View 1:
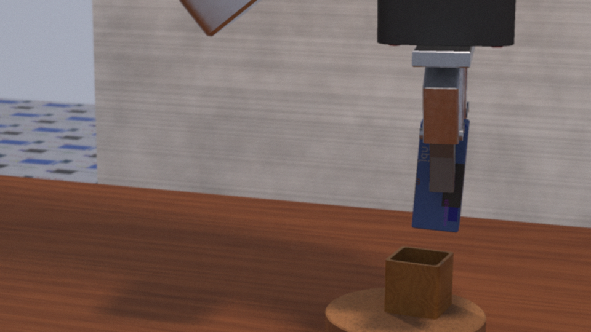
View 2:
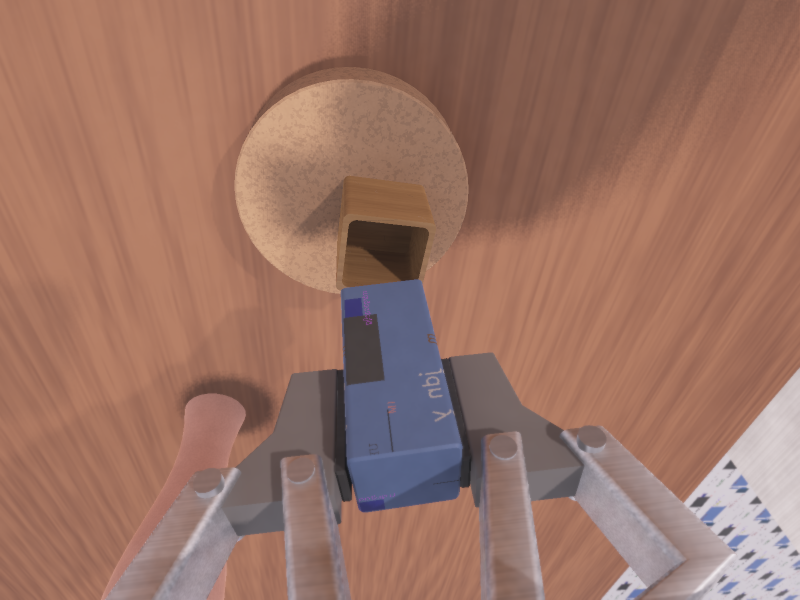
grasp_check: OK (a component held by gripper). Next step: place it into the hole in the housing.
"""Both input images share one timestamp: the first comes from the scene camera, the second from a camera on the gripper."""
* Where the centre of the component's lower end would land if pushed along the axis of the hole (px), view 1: [434, 258]
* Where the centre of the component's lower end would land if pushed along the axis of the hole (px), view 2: [380, 278]
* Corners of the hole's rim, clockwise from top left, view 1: [389, 259], [404, 247], [450, 252], [436, 265]
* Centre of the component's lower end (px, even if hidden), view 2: [384, 312]
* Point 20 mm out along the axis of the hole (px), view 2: [389, 306]
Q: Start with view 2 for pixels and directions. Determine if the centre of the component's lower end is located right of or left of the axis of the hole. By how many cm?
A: 0.2 cm left
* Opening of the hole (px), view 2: [384, 258]
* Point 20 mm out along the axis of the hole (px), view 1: [421, 210]
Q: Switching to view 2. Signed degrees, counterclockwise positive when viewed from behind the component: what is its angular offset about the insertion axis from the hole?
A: +13.4
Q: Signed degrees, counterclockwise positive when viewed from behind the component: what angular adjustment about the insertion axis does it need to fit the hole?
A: -13.4
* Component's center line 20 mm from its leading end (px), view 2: [392, 375]
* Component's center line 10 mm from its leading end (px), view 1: [438, 201]
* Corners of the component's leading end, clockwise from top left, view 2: [342, 288], [419, 279], [421, 333], [351, 342]
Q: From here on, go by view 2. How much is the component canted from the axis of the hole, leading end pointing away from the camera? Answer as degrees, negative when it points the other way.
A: -3.1
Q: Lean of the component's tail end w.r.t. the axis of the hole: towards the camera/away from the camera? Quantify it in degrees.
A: 3.1 degrees away
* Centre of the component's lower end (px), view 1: [436, 225]
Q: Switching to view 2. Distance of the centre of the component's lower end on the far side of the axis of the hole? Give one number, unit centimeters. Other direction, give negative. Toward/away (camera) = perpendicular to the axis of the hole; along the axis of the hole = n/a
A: 0.6
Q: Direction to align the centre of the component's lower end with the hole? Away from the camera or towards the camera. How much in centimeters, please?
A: 0.6 cm towards
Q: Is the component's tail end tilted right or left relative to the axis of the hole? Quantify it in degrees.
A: 1.5 degrees right
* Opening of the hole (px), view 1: [419, 256]
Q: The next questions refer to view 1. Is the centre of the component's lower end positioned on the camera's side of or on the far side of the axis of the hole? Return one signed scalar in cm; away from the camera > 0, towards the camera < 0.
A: -0.2
